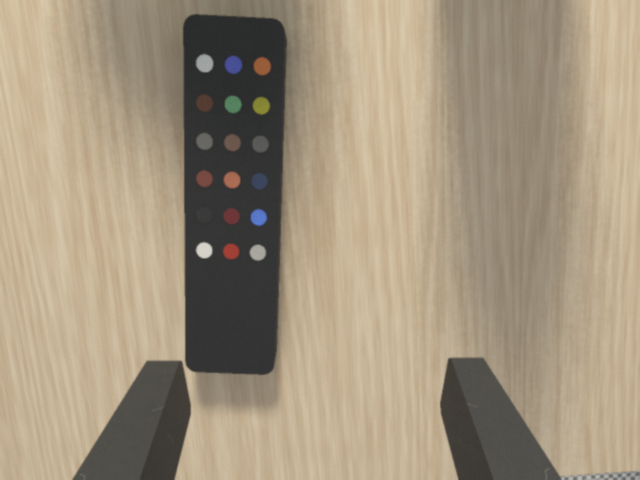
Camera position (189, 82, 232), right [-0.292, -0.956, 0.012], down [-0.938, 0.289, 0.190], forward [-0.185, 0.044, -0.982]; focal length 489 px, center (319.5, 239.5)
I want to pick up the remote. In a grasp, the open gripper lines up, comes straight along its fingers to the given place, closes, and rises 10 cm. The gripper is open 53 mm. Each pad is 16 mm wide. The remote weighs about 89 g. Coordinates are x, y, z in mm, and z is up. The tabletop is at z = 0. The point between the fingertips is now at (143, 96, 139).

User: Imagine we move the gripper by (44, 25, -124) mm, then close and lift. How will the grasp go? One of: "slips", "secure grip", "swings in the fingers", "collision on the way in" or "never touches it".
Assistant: secure grip
